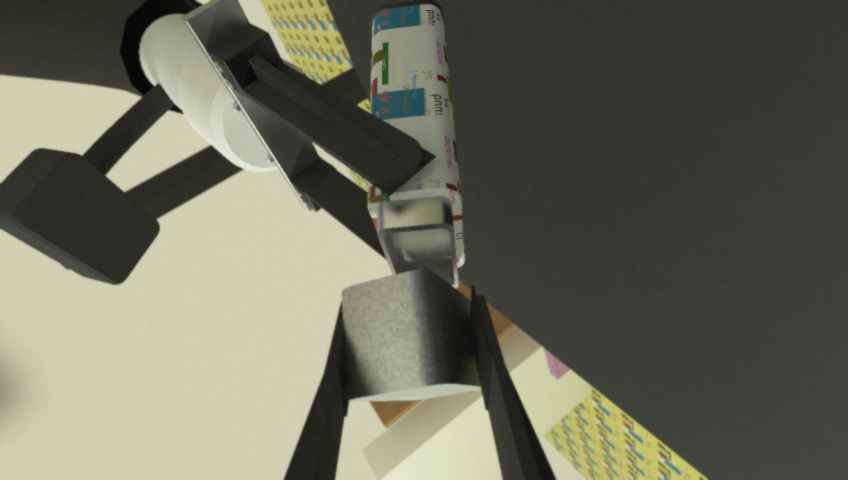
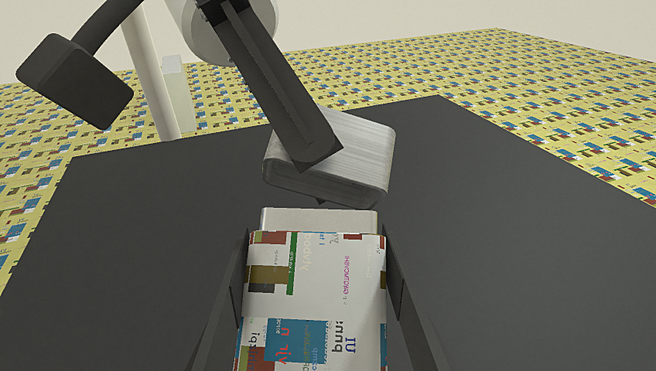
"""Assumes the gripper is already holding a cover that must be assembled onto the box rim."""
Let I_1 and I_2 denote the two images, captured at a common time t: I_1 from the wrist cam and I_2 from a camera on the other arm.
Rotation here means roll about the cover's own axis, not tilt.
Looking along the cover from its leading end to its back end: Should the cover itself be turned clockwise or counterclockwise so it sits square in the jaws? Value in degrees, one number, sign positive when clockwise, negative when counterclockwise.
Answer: -22
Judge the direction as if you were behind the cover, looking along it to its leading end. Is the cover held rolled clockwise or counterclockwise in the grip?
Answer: counterclockwise
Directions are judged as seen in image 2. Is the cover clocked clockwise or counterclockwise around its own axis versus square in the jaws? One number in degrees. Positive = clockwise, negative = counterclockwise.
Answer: +22
